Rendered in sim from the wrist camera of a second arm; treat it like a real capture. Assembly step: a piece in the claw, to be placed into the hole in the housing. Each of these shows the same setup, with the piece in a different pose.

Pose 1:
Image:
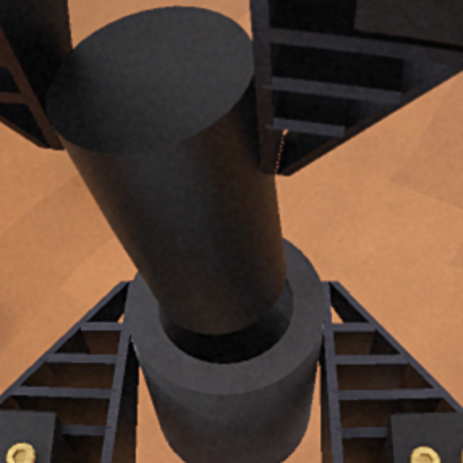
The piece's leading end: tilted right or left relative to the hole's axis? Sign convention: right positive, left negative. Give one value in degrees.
8.5
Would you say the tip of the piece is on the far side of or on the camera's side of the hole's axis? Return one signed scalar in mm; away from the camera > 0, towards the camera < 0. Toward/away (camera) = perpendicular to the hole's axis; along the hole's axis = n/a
-2
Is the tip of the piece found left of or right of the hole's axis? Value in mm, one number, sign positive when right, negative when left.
0
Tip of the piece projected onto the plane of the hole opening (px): (223, 313)
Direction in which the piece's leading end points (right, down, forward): [0.15, 0.56, 0.82]

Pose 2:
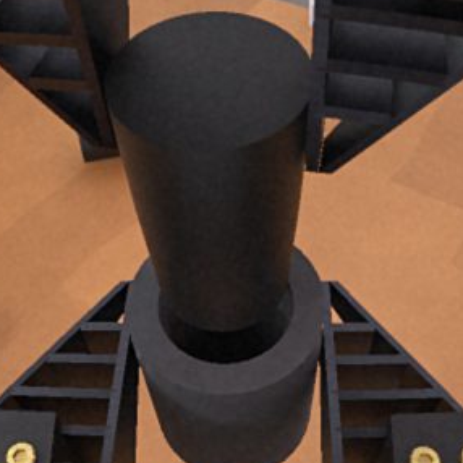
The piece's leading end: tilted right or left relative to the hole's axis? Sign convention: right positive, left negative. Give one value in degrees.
0.0
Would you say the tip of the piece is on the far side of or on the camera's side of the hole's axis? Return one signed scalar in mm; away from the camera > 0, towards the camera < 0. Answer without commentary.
0
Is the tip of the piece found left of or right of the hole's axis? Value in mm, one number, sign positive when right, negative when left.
0
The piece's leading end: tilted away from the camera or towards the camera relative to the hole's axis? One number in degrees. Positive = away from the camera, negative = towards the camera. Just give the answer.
0.0
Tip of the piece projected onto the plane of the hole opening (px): (225, 302)
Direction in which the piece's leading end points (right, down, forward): [0.00, 0.57, 0.82]

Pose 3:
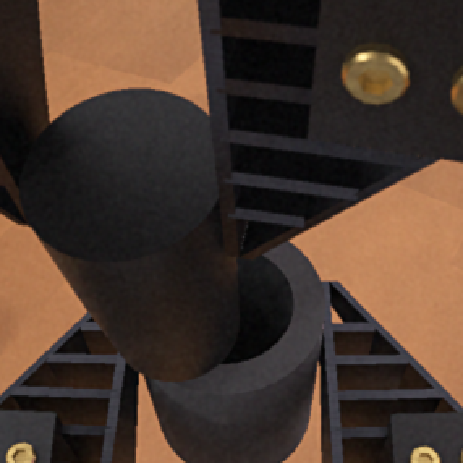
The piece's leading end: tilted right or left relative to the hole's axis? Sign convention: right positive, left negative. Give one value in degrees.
3.6
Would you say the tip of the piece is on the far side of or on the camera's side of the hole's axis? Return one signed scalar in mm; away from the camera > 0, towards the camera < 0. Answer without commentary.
-5
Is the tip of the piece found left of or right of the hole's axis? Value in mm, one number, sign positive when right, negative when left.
-9
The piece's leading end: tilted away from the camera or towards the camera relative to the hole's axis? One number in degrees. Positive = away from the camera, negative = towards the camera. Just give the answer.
4.7
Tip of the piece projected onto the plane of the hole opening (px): (178, 333)
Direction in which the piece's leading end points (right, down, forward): [0.05, 0.49, 0.87]

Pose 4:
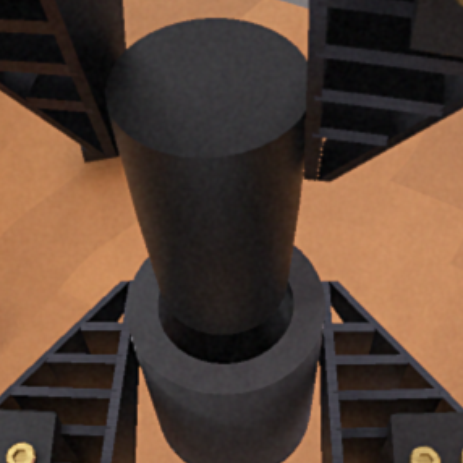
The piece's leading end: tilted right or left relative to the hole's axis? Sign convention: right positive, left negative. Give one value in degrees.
0.0
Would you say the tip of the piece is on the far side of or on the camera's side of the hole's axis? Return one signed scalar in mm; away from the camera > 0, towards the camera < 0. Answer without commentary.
0
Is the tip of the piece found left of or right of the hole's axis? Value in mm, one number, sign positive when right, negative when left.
0
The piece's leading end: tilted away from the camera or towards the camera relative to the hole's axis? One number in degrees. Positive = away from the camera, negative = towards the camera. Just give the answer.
0.0
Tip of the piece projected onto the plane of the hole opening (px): (225, 302)
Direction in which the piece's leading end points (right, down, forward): [0.00, 0.57, 0.82]

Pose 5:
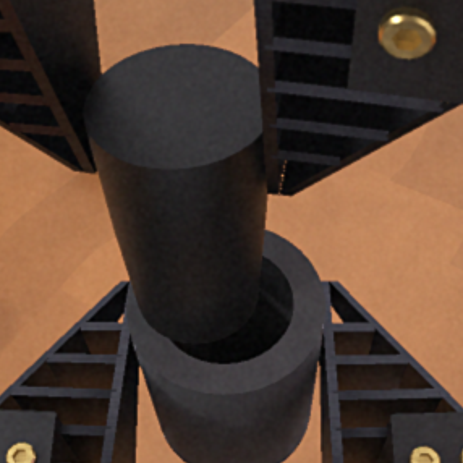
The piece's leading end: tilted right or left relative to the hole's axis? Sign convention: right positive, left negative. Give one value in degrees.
-0.8
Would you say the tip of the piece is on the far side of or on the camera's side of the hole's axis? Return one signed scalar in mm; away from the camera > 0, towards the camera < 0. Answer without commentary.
2
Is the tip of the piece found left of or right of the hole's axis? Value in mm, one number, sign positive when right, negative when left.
-5
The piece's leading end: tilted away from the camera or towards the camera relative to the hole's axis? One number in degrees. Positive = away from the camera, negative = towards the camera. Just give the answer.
-2.9
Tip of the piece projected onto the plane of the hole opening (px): (198, 294)
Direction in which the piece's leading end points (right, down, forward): [-0.01, 0.61, 0.79]

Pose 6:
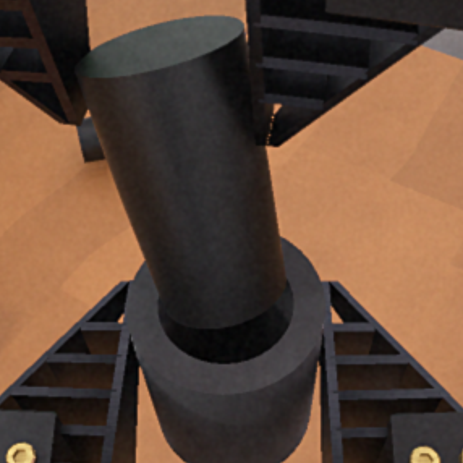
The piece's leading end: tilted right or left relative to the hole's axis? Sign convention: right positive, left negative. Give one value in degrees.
9.0
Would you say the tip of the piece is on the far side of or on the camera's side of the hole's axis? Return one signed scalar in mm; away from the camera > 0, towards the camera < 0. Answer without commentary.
0
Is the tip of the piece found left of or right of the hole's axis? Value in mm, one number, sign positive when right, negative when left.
0
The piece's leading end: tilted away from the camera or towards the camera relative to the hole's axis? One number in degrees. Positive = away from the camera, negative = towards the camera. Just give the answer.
-23.3
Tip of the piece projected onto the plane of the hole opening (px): (225, 302)
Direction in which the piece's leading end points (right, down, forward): [0.19, 0.83, 0.53]

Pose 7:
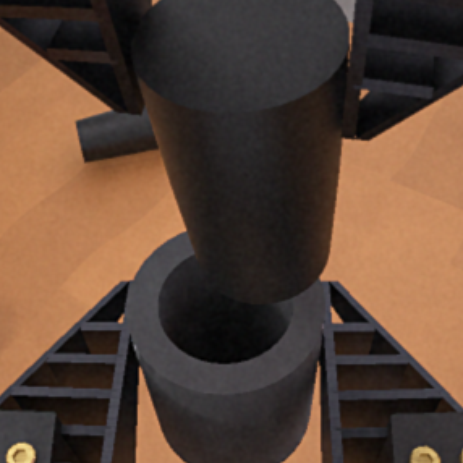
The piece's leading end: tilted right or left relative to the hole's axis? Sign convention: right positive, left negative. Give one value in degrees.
3.7
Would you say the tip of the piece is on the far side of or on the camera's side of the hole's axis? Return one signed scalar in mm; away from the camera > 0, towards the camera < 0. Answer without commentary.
1
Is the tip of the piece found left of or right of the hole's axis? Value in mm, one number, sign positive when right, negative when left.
7
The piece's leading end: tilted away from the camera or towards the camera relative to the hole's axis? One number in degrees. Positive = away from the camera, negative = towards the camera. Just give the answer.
1.5
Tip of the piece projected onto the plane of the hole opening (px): (263, 295)
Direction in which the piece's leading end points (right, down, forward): [0.06, 0.55, 0.84]

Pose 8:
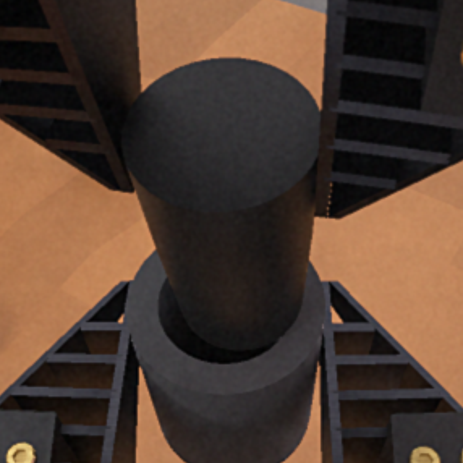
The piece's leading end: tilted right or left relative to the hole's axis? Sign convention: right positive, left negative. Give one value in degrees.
2.1
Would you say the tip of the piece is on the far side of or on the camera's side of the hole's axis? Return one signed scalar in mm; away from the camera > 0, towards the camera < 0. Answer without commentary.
0
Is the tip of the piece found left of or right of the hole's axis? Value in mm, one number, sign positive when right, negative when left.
3
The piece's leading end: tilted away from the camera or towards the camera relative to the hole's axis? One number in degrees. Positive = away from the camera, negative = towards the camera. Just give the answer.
3.6
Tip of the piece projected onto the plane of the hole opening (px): (241, 300)
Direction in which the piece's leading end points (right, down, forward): [0.03, 0.52, 0.86]
